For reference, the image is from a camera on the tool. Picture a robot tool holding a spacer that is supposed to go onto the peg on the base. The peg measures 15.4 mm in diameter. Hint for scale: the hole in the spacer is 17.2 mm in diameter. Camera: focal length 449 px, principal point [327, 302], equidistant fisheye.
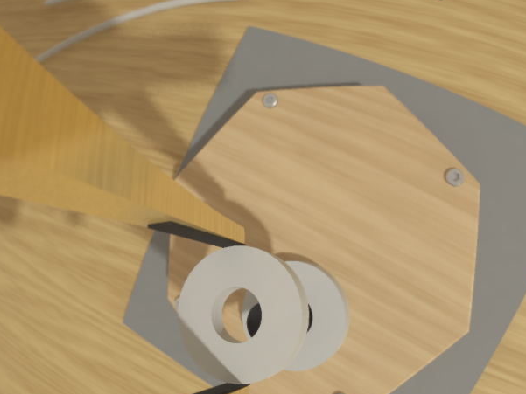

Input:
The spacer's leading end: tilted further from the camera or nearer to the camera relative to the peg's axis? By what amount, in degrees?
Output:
4° further
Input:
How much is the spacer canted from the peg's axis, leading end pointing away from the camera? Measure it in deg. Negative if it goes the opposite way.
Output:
4
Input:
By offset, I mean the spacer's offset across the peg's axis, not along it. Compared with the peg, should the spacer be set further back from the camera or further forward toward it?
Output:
Further forward
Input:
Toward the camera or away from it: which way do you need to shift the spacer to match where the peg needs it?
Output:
Toward
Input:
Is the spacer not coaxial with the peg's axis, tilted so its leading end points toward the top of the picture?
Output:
no
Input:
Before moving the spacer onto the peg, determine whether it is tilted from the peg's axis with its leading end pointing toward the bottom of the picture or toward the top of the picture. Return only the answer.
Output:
down
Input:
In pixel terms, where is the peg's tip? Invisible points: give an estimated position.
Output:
[267, 324]
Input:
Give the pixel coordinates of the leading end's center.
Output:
[245, 314]
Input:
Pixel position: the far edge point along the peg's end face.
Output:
[247, 329]
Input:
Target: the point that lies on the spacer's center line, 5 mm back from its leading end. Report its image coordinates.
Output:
[238, 315]
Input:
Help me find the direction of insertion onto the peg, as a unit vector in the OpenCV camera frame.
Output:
[0.29, -0.08, 0.95]
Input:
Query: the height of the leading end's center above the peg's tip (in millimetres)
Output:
8.7
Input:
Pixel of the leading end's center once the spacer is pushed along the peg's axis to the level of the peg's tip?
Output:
[257, 312]
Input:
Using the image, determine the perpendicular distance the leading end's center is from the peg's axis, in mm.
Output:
5.3
